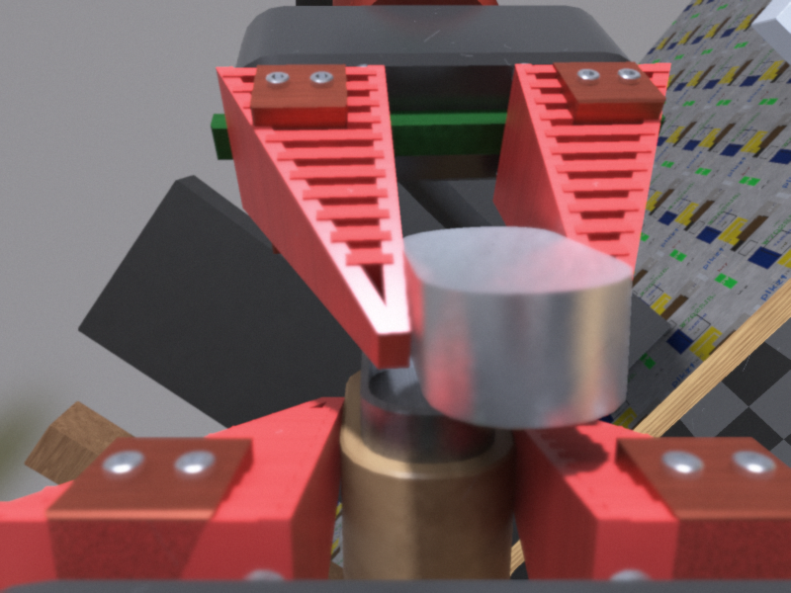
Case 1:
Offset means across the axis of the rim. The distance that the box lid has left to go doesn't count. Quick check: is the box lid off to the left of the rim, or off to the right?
It's off to the right.

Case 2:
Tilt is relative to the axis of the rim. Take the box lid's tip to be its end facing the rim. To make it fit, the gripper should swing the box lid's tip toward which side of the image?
Left

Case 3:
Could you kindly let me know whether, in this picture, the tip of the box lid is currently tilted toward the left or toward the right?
The tip is tilted toward the right.

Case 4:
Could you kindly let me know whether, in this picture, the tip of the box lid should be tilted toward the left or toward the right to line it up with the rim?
The tip should be tilted toward the left.

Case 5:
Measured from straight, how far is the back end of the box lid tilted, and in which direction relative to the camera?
2°, toward the camera

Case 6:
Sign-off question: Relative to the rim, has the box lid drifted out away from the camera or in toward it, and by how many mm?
In toward the camera, 19.2 mm

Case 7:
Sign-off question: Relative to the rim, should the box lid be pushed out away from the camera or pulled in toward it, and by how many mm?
Out away from the camera, 19.2 mm

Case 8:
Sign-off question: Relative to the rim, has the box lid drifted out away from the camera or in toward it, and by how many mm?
In toward the camera, 19.2 mm

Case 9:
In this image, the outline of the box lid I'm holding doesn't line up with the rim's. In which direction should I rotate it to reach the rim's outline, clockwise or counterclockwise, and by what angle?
Clockwise, 2°.

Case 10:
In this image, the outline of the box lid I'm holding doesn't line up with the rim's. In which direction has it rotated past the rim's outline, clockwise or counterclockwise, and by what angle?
Counterclockwise, 2°.

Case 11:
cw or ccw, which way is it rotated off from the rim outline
ccw
